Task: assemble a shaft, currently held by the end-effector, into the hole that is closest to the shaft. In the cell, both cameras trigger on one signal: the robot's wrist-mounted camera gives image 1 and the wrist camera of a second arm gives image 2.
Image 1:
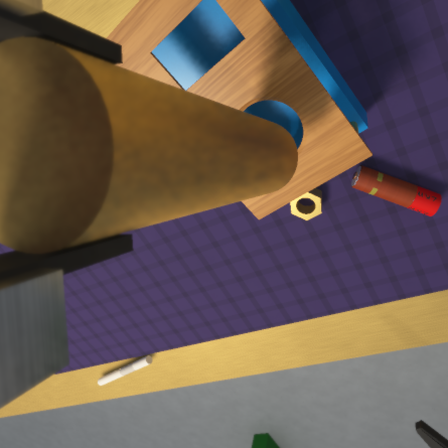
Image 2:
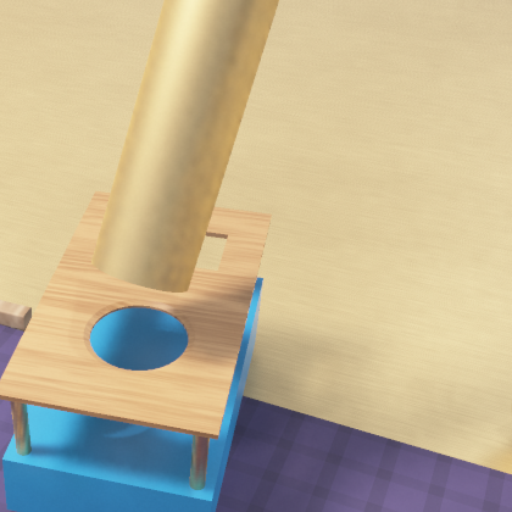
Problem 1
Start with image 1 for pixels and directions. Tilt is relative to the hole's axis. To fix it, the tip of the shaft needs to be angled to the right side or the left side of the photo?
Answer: It needs to be angled to the left side.
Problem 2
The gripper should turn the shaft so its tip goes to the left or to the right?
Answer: So the tip goes to the left.
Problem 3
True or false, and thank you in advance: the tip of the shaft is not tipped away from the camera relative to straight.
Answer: False
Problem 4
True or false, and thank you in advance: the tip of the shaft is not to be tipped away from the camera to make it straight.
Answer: True
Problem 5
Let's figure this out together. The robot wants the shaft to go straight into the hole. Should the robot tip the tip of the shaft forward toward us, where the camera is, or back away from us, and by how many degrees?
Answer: Forward toward us, 26 degrees.
